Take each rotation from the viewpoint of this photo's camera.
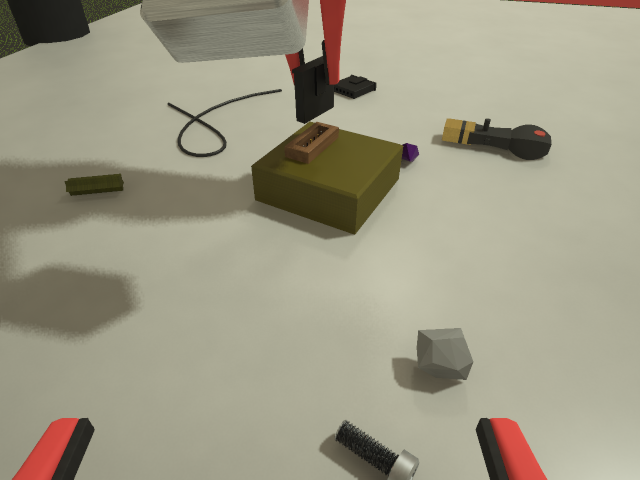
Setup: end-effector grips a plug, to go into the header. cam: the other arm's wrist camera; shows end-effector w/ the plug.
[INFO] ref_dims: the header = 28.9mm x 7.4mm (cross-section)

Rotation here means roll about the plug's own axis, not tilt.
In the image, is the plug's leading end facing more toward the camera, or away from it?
Away

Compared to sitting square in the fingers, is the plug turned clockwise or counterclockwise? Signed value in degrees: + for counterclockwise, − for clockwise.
-29
